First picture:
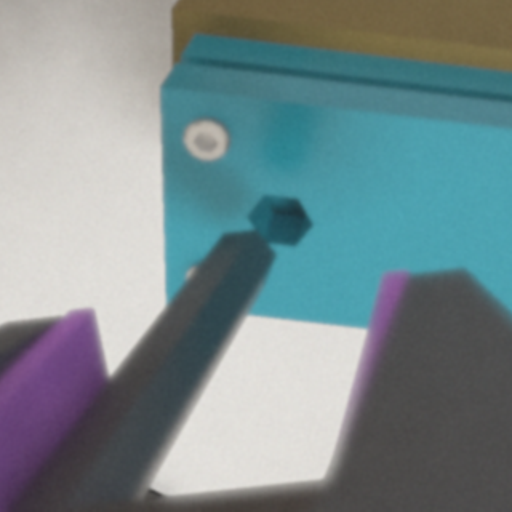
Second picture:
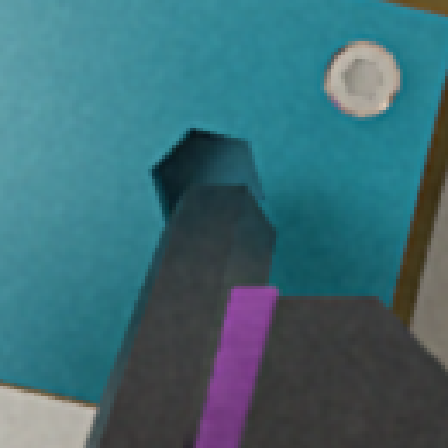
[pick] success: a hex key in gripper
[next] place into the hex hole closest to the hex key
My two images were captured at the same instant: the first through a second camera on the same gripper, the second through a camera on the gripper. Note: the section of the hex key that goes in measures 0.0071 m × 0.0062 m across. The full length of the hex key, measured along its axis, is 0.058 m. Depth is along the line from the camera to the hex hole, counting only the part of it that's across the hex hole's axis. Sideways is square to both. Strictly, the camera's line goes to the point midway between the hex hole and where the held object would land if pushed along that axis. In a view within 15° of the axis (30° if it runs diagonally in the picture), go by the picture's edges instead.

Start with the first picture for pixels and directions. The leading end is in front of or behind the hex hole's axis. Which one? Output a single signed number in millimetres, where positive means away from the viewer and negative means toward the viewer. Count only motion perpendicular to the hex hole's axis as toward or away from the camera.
-1.6

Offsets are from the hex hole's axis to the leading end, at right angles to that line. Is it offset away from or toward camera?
Toward

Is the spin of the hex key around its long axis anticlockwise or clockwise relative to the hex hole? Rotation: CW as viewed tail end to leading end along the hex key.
anticlockwise

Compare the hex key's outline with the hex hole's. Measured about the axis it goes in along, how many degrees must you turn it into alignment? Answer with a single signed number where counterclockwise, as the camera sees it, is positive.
-14.6 degrees

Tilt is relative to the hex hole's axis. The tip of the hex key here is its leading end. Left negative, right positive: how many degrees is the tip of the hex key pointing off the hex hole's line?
4.9°

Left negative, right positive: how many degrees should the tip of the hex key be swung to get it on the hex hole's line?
-4.9°

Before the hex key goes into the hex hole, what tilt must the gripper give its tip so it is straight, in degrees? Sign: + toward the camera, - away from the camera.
+15.4°

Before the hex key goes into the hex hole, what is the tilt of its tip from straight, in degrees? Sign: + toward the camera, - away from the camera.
-15.4°

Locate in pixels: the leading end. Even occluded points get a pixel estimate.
(245, 256)

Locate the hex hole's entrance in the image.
(280, 220)

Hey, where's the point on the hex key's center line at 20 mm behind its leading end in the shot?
(195, 331)

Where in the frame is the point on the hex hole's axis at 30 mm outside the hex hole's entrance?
(218, 399)

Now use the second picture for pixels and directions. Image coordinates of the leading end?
(219, 230)

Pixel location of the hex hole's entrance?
(207, 184)

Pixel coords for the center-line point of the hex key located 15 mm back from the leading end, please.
(194, 324)

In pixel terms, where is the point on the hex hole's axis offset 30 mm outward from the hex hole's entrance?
(180, 205)

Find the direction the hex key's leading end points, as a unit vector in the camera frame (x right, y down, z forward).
[0.02, -0.21, 0.98]

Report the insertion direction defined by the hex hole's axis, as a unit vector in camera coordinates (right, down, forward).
[-0.03, 0.06, 1.00]

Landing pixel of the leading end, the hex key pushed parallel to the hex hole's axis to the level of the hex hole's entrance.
(225, 221)

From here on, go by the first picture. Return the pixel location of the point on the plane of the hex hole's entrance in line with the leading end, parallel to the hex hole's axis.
(265, 204)

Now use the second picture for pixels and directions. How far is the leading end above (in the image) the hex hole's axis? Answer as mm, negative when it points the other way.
-2.5
